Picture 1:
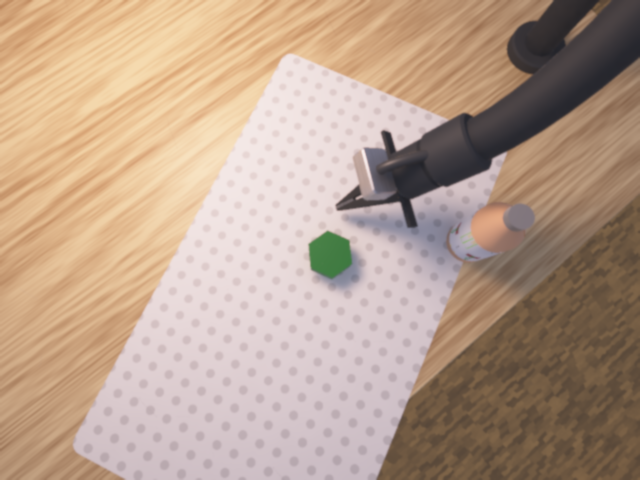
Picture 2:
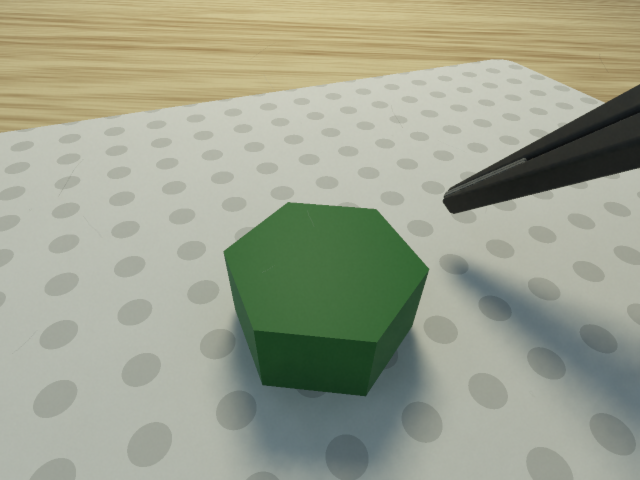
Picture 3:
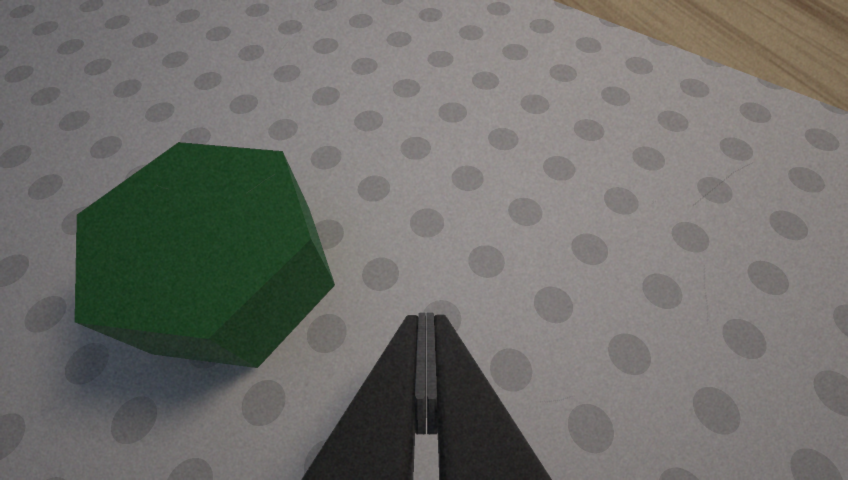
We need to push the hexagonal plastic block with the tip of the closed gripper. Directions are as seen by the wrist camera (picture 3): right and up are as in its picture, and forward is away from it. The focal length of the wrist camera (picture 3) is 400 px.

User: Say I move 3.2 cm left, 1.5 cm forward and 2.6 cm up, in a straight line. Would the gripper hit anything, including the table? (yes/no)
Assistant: yes

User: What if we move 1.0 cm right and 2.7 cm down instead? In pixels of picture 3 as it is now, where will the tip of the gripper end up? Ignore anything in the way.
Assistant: [463, 428]

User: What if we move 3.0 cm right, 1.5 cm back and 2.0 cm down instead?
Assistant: [554, 426]

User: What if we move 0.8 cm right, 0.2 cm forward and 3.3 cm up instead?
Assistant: [456, 203]

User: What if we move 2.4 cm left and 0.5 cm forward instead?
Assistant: [339, 322]

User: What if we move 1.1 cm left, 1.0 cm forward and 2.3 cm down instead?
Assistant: [388, 398]
